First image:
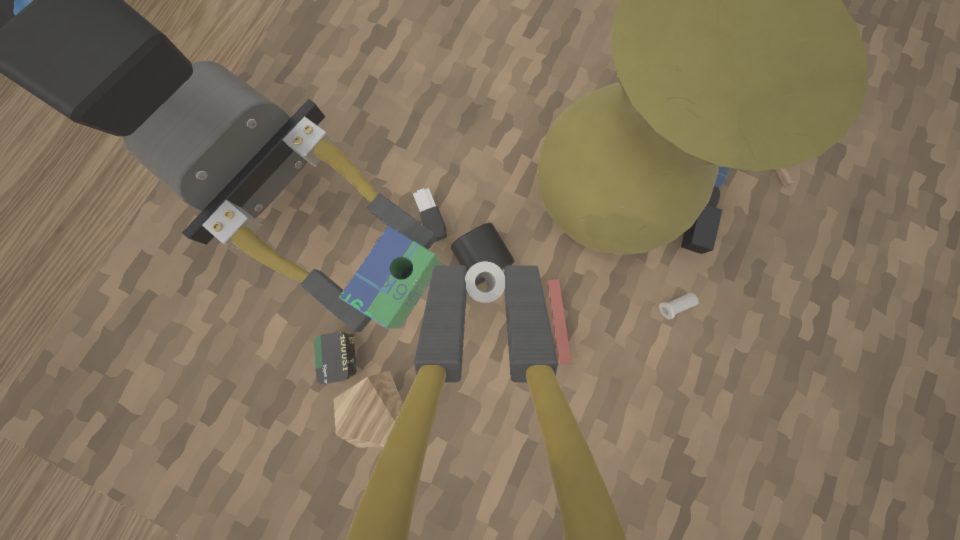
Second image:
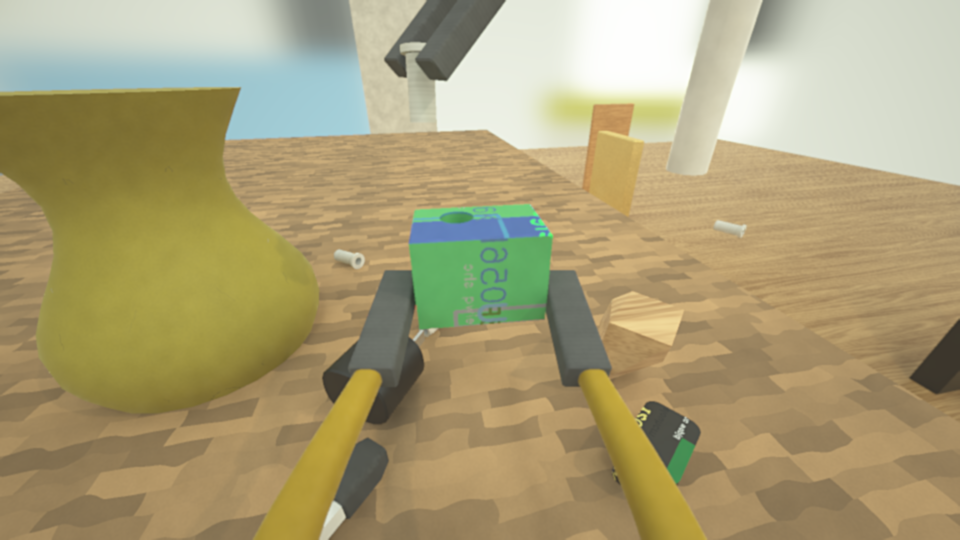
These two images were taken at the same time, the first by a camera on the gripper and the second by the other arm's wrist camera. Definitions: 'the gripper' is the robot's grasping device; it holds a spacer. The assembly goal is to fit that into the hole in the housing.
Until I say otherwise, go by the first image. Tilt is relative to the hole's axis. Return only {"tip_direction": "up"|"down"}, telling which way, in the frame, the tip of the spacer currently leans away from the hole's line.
{"tip_direction": "up"}
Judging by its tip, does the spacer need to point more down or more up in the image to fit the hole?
down
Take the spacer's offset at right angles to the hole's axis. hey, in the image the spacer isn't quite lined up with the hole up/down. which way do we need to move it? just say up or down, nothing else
up
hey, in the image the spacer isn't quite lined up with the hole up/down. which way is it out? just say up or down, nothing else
down
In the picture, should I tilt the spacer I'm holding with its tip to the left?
No
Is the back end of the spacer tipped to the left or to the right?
right
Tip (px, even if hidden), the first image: x=478, y=284
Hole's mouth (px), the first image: x=401, y=268
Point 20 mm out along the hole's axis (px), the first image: x=390, y=258
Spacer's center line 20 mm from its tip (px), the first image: x=484, y=282
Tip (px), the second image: x=423, y=122
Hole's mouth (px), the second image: x=456, y=217
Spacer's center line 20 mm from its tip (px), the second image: x=419, y=53
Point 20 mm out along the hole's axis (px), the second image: x=453, y=144
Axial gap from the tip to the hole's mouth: 22.1 mm
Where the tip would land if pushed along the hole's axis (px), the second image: x=429, y=187
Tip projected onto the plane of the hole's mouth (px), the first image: x=477, y=291
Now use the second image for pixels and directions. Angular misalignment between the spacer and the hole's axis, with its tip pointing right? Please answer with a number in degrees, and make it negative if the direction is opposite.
-2.0
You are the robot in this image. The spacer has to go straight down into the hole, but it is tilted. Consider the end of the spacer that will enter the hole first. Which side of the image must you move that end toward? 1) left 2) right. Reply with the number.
2
